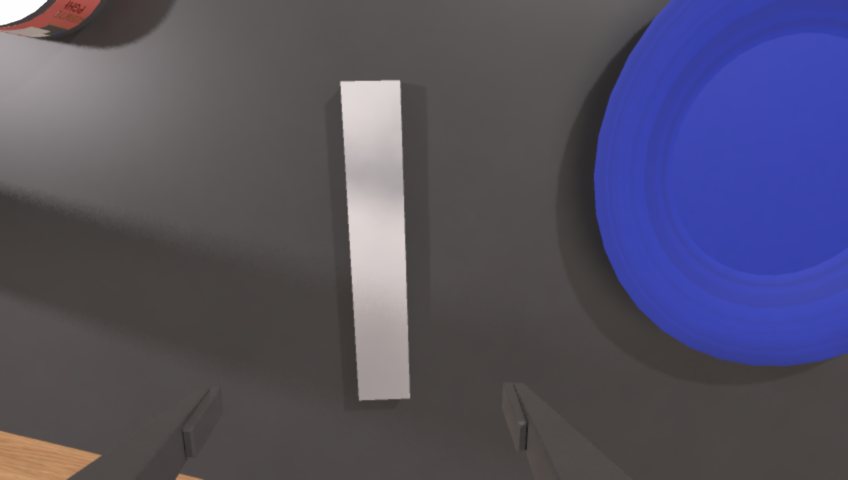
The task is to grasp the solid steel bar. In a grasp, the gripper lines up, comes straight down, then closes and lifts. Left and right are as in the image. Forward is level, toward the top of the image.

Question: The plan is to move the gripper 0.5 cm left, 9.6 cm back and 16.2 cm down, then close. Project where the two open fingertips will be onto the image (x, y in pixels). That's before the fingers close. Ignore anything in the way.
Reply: [328, 395] and [436, 393]

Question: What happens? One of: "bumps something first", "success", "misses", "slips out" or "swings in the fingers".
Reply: swings in the fingers

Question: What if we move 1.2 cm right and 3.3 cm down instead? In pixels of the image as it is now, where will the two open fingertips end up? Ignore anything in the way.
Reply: [305, 336] and [521, 333]

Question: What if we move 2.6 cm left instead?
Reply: [108, 402] and [392, 396]
